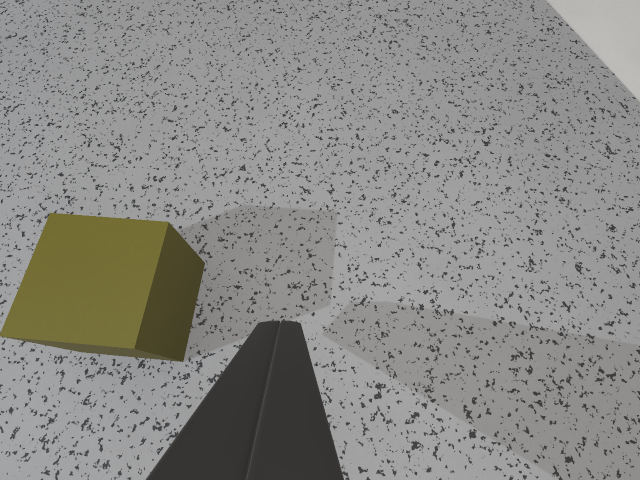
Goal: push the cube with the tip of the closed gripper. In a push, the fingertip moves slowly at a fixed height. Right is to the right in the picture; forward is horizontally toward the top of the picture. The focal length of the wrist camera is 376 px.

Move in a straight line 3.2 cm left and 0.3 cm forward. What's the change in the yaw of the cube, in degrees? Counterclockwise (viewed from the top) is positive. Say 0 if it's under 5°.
-28

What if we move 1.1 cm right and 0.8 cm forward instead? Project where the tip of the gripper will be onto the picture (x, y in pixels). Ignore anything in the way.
(327, 297)

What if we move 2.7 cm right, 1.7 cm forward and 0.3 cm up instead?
(395, 256)

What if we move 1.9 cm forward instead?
(284, 254)

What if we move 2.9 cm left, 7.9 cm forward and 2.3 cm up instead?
(170, 0)
